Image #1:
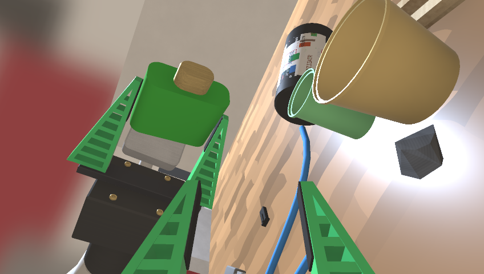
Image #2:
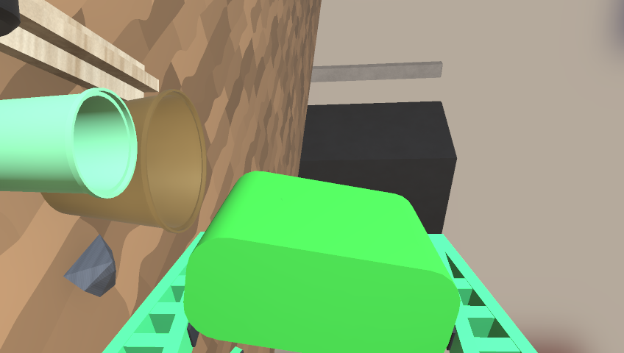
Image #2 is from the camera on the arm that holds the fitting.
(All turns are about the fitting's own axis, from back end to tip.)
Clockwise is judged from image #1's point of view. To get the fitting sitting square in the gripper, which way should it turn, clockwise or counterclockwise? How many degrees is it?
clockwise, 10°
